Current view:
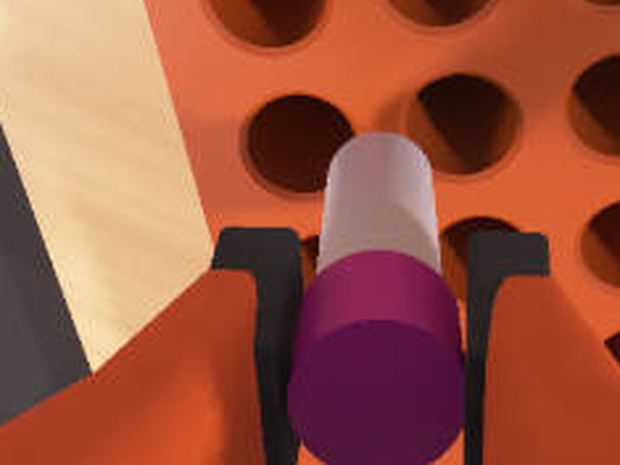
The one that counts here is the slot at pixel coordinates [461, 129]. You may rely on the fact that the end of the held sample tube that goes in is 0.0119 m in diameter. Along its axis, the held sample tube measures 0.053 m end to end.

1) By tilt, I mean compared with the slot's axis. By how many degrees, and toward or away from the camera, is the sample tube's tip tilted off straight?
10 degrees, away from the camera.

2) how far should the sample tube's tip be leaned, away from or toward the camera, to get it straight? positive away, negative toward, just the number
-10°

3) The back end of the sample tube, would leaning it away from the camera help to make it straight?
Yes

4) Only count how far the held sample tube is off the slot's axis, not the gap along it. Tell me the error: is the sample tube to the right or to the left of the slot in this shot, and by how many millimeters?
To the left, 9 millimeters

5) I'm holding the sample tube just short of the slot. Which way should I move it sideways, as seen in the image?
Right.

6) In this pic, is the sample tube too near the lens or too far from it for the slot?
Too far

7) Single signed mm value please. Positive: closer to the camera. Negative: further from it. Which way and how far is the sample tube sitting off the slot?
-4

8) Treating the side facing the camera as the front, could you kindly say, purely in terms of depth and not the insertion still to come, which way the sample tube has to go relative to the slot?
Toward the front

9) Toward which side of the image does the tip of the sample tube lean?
Left
